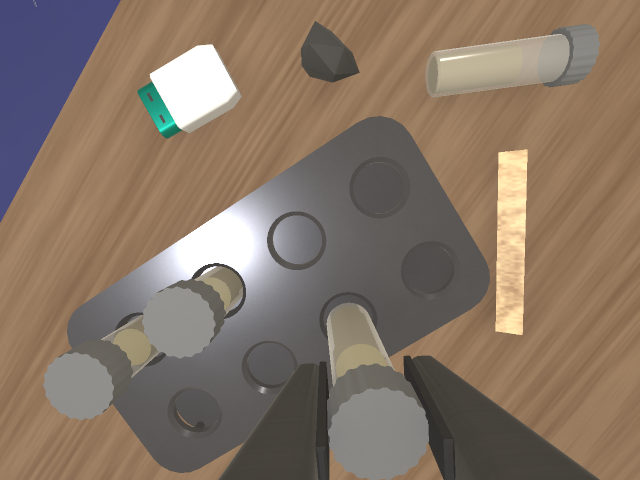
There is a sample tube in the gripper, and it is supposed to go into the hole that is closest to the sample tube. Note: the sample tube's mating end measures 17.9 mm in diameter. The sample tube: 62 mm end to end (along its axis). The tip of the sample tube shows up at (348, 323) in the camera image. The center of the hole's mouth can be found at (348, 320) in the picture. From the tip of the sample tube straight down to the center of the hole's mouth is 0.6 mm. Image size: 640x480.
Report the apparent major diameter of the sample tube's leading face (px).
40 px

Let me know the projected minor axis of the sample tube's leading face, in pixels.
37 px

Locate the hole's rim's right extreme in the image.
(372, 316)

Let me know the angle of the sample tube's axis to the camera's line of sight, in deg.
23°

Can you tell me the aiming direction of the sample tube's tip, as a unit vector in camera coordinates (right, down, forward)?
[-0.02, -0.14, 0.99]

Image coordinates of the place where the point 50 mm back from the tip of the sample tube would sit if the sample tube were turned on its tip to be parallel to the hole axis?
(361, 396)

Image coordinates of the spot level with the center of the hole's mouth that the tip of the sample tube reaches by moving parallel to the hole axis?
(348, 322)

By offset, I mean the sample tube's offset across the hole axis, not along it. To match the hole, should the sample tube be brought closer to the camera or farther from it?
Closer

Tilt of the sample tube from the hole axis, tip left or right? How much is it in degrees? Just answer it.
Left, 2°

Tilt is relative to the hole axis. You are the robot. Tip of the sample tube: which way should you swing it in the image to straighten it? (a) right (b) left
a

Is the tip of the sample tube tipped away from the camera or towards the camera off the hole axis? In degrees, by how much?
Towards, 2°
